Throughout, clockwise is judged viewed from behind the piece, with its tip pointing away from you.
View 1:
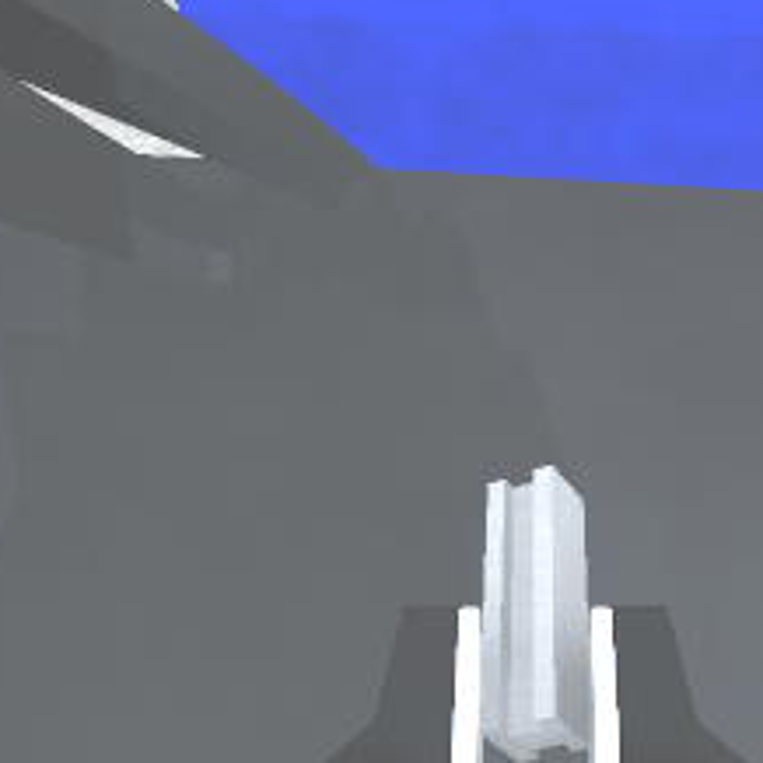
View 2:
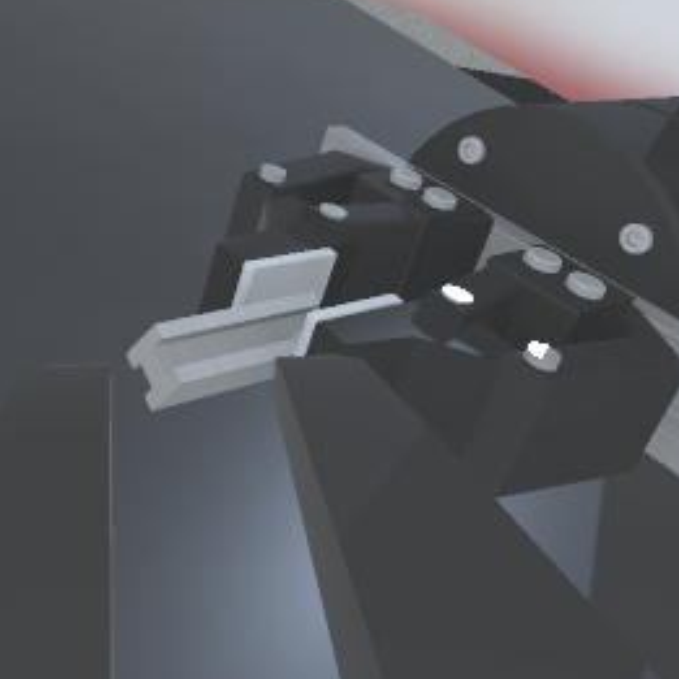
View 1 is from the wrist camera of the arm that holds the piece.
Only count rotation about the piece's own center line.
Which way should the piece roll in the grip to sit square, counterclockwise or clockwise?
clockwise

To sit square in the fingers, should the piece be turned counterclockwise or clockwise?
clockwise
